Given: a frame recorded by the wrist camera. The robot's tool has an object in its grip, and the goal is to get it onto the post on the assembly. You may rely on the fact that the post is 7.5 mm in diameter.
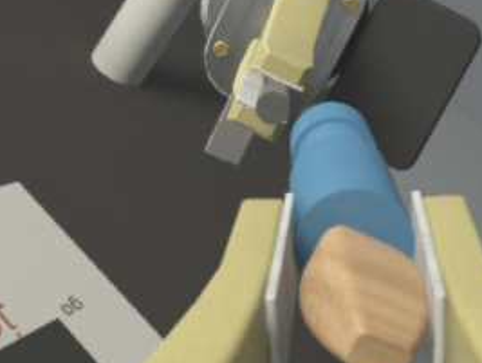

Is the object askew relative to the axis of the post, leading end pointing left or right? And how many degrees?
Left, 3°
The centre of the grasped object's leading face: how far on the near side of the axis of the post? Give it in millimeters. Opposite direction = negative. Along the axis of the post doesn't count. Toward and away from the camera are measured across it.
2.2
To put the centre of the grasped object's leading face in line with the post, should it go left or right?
Left
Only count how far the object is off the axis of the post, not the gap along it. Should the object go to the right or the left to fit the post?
It should go to the left.
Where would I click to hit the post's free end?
[272, 108]
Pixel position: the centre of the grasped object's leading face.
[330, 140]
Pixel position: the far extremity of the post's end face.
[271, 124]
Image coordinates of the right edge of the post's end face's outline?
[290, 109]
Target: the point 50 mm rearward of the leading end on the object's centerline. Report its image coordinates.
[363, 288]
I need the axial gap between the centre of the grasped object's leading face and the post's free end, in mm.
25.1 mm
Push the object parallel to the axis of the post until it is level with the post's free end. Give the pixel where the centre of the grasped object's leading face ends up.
[328, 101]
